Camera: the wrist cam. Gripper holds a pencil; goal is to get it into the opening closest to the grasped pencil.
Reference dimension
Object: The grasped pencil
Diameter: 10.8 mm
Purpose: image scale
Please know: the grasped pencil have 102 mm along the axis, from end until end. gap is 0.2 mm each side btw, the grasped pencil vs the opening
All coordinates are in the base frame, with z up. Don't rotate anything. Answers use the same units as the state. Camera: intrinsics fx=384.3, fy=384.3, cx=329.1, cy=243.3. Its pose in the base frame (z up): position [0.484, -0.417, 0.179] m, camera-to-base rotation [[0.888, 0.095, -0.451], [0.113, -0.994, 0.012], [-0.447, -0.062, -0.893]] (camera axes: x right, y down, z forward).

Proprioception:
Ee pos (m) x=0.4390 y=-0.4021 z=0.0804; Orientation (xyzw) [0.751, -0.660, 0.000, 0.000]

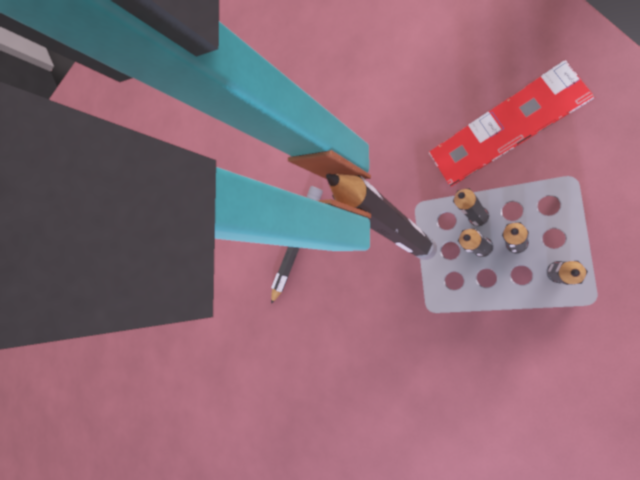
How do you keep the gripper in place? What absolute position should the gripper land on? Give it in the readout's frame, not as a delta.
x=0.4390 y=-0.4021 z=0.0804
